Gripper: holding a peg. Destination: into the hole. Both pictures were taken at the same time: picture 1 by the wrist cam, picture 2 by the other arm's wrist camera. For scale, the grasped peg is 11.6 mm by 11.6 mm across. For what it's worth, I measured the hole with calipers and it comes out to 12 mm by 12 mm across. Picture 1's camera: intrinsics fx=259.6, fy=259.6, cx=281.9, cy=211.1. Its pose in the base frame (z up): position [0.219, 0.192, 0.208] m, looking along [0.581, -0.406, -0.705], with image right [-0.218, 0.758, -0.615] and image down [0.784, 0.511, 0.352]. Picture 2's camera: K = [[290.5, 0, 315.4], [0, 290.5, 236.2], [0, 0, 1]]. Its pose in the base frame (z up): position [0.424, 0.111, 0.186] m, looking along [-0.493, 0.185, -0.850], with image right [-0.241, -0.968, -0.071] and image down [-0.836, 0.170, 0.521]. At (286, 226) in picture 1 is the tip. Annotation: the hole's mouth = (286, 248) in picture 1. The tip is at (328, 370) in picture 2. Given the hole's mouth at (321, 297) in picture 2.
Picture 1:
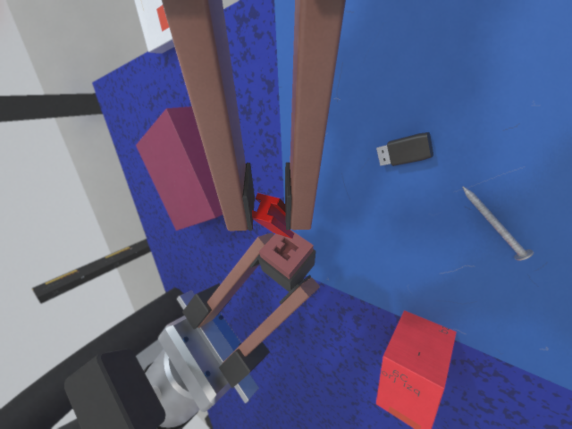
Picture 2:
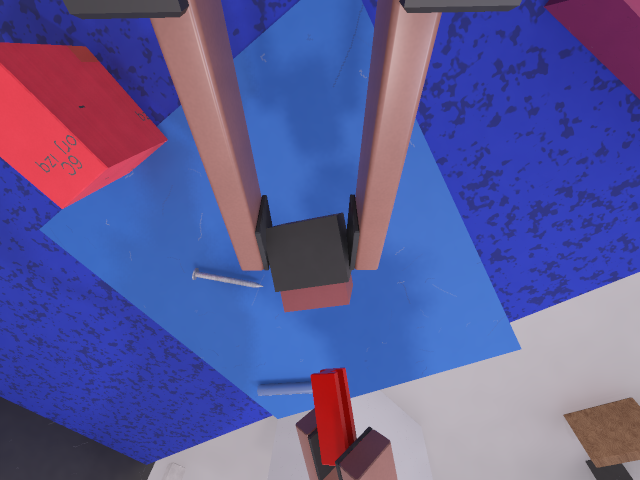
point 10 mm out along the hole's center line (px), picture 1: (285, 241)
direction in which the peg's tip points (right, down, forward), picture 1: [0.32, 0.30, 0.90]
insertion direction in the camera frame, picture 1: [0.06, 0.56, 0.83]
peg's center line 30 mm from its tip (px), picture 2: (339, 448)
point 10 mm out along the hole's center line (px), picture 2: (325, 319)
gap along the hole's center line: 33.1 mm
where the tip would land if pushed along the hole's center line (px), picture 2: (314, 299)
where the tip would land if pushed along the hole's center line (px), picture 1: (289, 251)
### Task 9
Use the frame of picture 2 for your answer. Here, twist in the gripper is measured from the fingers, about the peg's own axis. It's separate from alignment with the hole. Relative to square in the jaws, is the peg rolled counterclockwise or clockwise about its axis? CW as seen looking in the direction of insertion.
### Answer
clockwise
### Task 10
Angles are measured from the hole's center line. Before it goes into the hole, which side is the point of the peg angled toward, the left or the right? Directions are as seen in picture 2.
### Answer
It's angled toward the right.
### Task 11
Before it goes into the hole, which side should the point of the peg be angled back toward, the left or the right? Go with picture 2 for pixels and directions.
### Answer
It should be angled back toward the left.
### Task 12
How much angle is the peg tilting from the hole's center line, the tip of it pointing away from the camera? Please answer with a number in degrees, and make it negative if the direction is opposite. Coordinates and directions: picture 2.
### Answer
21
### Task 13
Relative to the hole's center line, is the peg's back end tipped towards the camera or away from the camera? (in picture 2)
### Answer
towards
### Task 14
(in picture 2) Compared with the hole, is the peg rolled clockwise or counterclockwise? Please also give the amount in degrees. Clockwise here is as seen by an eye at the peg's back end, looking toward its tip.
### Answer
counterclockwise, 16°
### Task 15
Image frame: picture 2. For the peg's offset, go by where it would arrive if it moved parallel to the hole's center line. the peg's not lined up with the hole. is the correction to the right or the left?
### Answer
to the right
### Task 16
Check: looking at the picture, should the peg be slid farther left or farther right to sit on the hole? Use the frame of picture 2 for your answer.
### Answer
Farther right
